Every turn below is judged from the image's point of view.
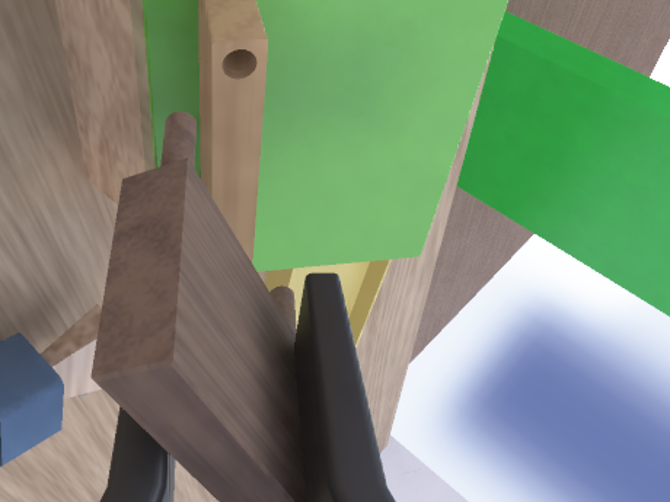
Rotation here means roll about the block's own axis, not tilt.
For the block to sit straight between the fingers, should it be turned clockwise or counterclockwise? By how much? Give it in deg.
Clockwise, 24 deg
